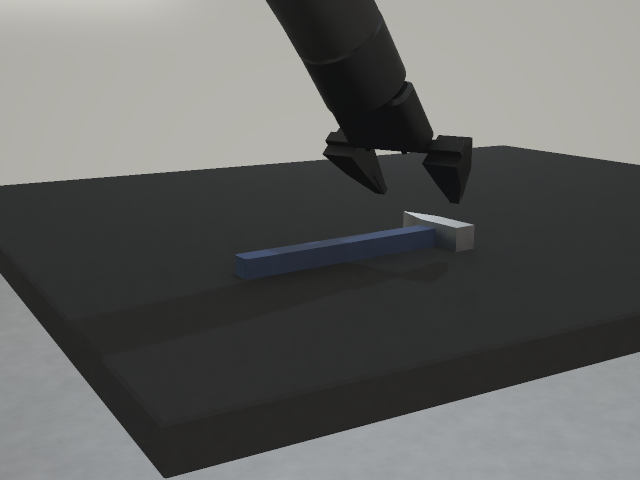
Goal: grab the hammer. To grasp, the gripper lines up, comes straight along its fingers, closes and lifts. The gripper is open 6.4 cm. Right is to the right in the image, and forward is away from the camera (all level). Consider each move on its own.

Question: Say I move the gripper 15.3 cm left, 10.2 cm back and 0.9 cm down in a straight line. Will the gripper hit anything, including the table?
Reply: No

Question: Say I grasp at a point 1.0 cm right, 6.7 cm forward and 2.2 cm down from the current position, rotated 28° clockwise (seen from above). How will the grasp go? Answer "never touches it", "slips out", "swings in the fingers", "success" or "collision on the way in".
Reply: never touches it

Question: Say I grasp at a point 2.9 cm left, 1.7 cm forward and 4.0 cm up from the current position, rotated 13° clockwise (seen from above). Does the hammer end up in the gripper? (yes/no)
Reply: no
